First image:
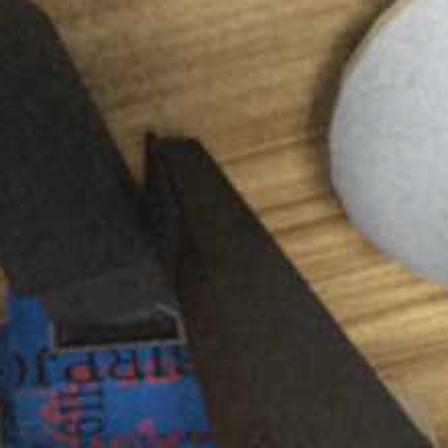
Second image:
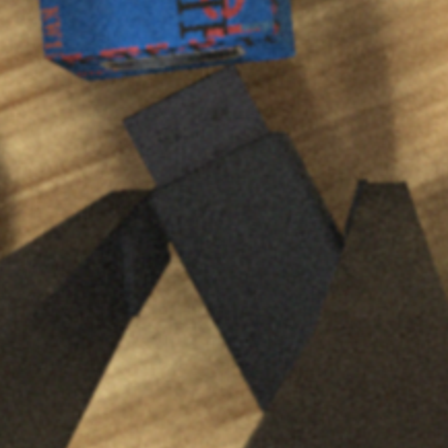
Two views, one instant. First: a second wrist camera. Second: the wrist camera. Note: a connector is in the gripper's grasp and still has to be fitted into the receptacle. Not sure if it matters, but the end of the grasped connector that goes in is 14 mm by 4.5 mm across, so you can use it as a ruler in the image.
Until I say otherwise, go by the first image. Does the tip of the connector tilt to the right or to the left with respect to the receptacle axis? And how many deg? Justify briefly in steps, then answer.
Tip at [114, 305]
30 mm back along its center line: [9, 117]
If it were straight, that would be at [109, 120]
The difference has a component of 101.0 px to the left
At about 9.3 px/mm, that's 101.0 / 9.3 = 10.9 mm
Its tail end leans asin(10.9 / 30) = 21° that way, so its tip points to the right
Answer: right, 21 degrees
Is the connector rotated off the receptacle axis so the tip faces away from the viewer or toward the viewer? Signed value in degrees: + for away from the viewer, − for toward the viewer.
-6
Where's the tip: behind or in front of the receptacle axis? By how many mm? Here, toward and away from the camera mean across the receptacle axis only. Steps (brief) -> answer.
The first image: tip at [114, 305], receptacle at [115, 326]
The second image: tip at [179, 91], receptacle at [175, 59]
Let g be the gap along the axis, d the offset away from the first image's camera, and s the offset to the right in the first image
s ≈ -0.1 mm
In the first image it looks 2.3 mm out along the axis: 0.63 g + 0.78 d = 2.3
In the second image it looks 3.7 mm out along the axis: 0.98 g + 0.18 d + 0.02 s = 3.7
Solving: g = 3.8 mm, d = -0.1 mm
Answer: in front, 0.1 mm
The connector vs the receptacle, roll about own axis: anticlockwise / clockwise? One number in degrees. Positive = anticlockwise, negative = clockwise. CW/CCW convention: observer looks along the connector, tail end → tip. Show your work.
Across its tip, its midline runs from [59, 323] to [170, 287]
Matched to the receptacle, that would run from [59, 324] to [170, 286]
So it's rolled about 2° clockwise
Answer: -2
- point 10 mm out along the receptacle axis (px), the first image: [113, 269]
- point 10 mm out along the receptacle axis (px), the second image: [185, 146]
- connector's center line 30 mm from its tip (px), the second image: [303, 324]
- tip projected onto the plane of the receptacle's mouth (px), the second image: [176, 59]
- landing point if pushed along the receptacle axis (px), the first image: [115, 326]
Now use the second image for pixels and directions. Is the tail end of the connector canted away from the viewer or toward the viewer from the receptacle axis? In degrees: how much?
away, 4 degrees
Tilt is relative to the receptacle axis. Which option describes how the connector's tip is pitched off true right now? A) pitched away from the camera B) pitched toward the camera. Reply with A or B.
B
